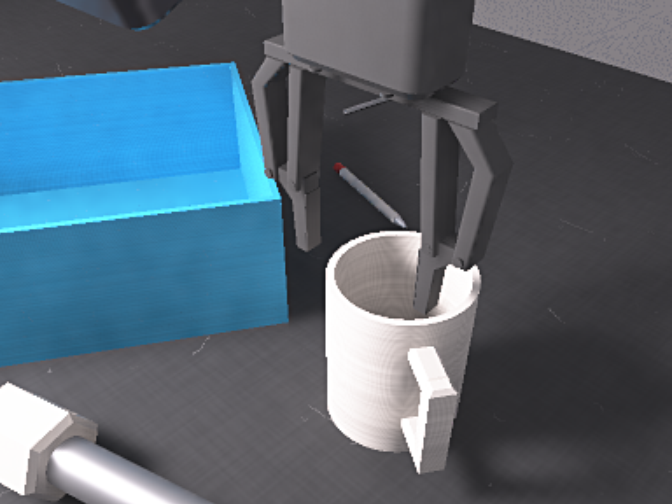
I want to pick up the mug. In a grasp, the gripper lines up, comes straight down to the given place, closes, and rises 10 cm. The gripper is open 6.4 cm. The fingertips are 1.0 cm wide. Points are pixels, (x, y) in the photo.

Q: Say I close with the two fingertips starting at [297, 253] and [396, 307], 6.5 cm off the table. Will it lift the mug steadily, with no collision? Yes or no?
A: Yes
